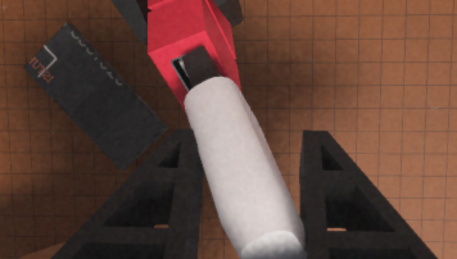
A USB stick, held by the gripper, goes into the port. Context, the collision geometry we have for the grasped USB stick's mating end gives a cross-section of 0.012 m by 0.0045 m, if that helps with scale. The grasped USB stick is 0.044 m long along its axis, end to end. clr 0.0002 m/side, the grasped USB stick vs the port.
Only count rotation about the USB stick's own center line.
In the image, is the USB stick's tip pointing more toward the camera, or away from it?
Away

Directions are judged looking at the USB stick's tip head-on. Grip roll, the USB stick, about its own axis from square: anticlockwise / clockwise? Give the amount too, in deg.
Clockwise, 24°

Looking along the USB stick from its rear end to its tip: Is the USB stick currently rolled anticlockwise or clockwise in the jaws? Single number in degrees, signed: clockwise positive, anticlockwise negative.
-24
